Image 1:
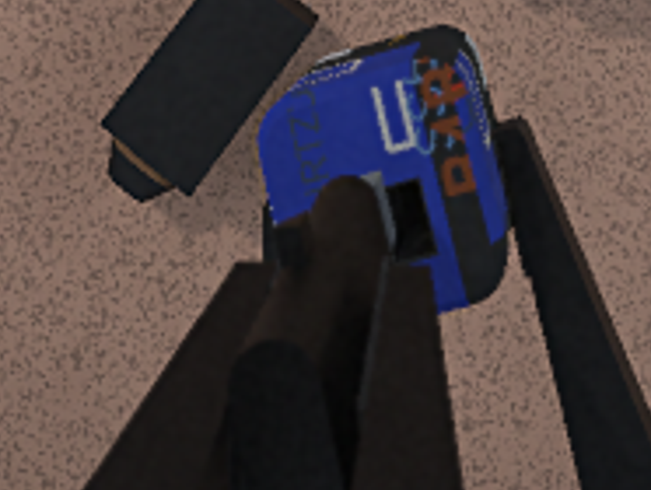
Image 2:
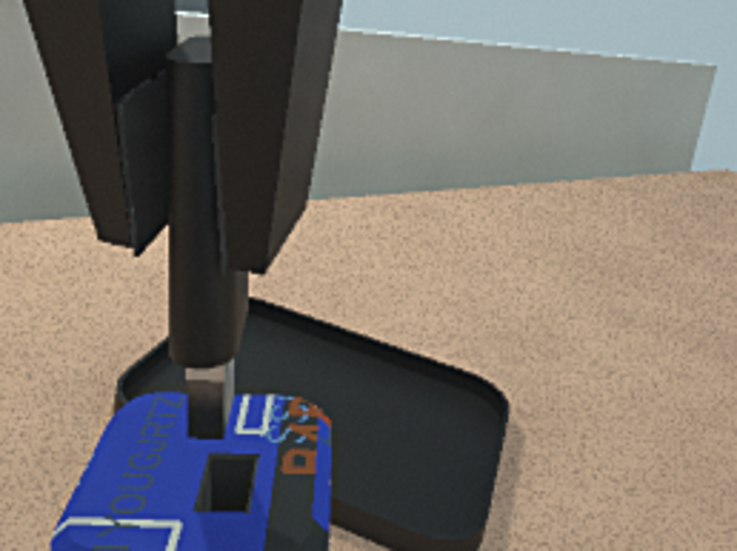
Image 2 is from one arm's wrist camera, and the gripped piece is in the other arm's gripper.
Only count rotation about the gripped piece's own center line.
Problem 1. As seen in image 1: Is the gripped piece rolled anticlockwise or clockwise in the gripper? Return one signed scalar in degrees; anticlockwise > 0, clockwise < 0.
16
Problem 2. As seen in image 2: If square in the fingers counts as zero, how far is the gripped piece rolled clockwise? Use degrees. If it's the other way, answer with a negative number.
-16
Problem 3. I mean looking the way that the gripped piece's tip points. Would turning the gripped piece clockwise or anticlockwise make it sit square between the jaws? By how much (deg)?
Clockwise, 16 degrees
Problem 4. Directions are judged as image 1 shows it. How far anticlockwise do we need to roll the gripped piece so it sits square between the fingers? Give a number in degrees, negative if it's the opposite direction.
-16
